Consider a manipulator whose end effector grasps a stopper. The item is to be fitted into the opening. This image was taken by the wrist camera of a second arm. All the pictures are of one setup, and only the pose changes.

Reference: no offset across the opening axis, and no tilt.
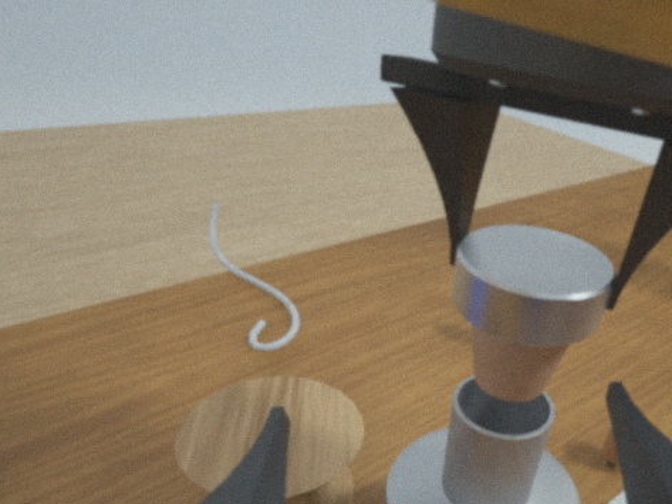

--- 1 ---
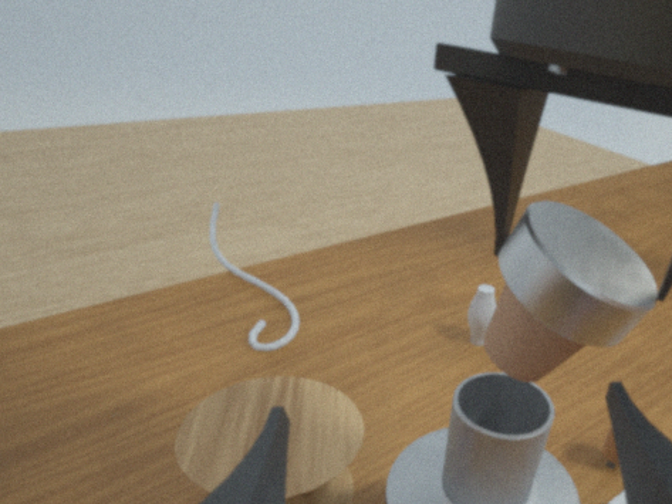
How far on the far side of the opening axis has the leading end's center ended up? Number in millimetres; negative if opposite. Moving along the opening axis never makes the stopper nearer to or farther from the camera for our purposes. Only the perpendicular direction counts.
+6.2
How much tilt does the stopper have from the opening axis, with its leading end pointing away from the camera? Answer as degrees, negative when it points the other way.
+3
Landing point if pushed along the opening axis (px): [506, 392]

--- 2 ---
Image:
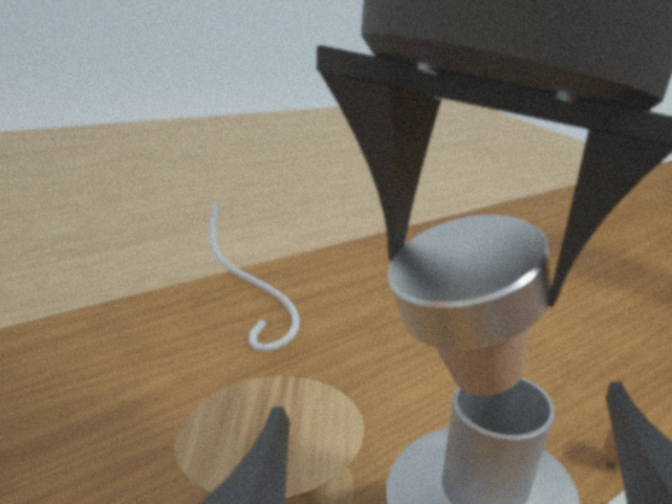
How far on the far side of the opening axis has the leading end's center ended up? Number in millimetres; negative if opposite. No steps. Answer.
+0.4
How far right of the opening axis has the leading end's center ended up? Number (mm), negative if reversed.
-7.8
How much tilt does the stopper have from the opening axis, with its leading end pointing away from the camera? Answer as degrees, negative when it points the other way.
+9
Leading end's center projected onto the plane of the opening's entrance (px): [483, 397]

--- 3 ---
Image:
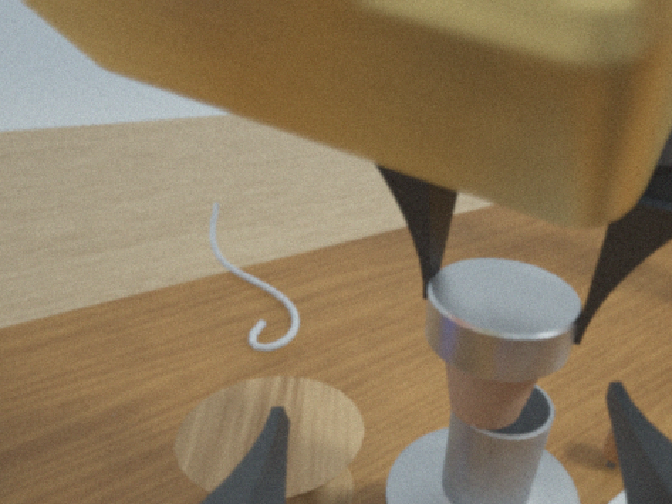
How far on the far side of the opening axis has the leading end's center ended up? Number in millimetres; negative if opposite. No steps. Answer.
-4.0
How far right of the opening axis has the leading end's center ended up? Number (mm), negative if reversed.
-6.7
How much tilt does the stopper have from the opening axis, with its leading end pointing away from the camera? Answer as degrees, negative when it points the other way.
+1
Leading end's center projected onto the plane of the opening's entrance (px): [484, 405]

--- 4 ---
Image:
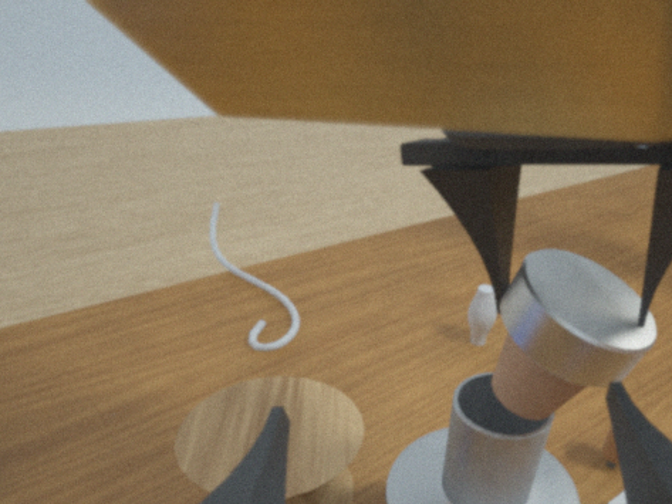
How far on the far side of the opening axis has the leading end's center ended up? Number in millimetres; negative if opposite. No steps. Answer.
+3.3
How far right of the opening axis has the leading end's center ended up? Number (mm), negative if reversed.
+5.9
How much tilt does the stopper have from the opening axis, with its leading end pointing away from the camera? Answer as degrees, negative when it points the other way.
+2
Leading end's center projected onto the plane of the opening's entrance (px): [521, 400]

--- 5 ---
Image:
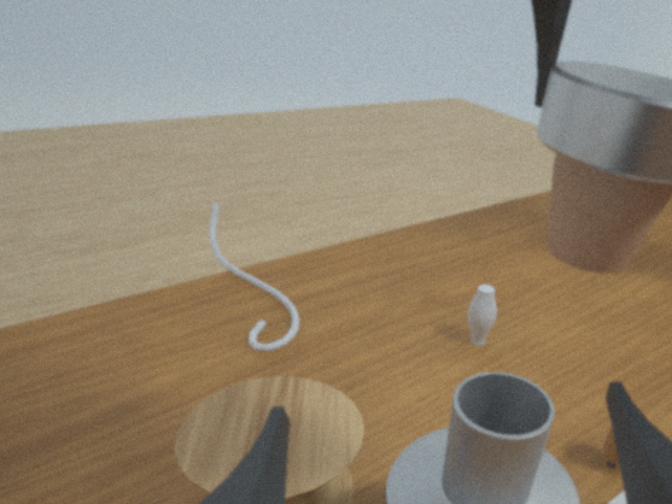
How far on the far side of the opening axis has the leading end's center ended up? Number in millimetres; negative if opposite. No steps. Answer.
+11.6
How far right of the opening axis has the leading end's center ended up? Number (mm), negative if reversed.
+14.1
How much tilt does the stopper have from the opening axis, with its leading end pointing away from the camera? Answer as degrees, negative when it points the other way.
-1
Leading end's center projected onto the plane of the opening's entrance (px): [546, 393]
